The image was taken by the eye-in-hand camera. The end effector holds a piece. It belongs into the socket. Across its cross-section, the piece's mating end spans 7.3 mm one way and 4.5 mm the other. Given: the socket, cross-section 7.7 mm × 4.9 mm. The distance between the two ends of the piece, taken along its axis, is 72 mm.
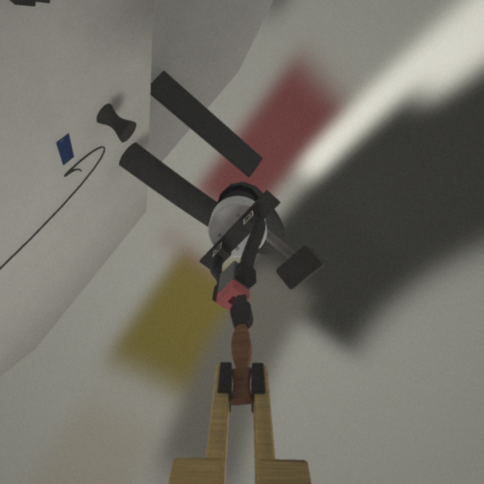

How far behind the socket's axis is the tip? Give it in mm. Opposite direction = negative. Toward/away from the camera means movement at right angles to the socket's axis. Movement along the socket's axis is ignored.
-10.7
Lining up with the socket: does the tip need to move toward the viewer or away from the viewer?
Away
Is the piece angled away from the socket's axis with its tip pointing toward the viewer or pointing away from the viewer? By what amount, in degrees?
Away, 1°
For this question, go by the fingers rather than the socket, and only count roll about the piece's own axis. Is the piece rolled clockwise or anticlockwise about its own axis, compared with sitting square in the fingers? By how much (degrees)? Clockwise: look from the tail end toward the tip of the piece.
Can't tell exactly from this view: probably between 13° clockwise and 19° anticlockwise. A closer look or another angle would help.
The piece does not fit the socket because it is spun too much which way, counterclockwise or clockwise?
clockwise
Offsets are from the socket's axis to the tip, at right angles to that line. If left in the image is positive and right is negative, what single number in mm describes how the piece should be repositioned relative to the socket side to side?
+6.5 mm
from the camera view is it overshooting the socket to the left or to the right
to the right
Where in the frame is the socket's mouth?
(232, 300)
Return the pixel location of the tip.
(241, 296)
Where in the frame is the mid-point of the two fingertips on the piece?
(241, 372)
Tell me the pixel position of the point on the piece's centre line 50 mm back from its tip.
(241, 359)
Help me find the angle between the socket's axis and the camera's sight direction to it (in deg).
42°
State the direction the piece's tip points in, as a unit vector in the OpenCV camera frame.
[0.00, -0.45, 0.89]
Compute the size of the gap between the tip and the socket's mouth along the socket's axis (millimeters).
8.0 mm
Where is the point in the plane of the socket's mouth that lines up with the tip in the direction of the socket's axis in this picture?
(242, 289)
